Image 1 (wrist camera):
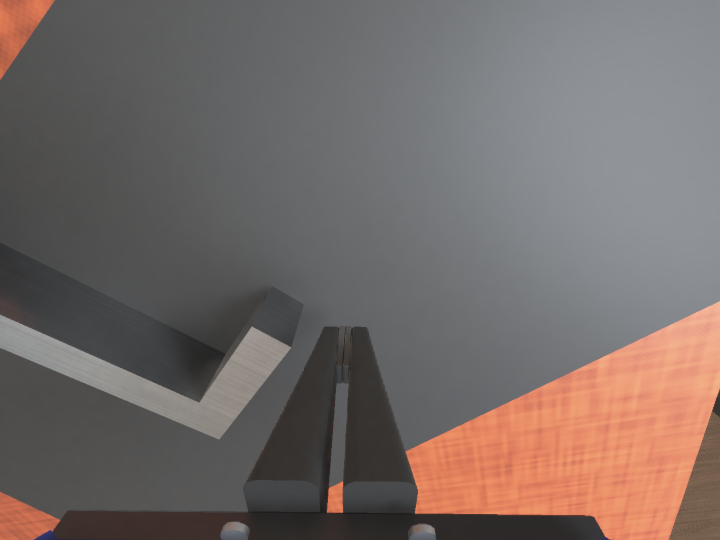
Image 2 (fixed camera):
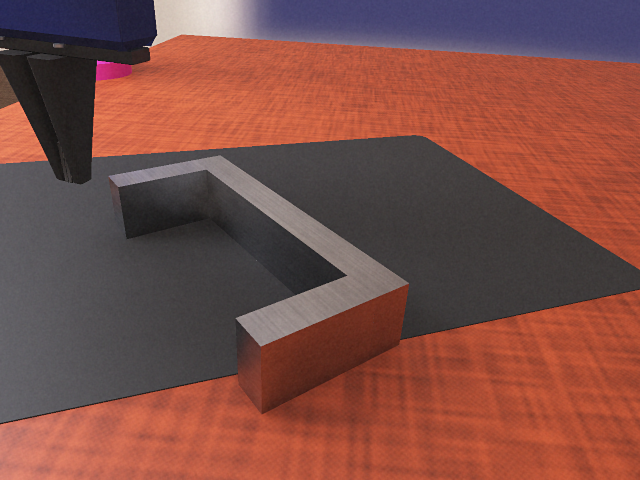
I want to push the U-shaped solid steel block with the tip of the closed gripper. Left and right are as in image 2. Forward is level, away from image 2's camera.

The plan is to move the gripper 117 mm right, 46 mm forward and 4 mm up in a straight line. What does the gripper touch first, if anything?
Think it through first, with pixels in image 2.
Path of the gripper's tip: [74, 180] to [295, 152]
Height above the table: 25 mm to 30 mm
After 22 mm, a finger hits the U-shaped solid steel block at [126, 172].
Answer: The U-shaped solid steel block
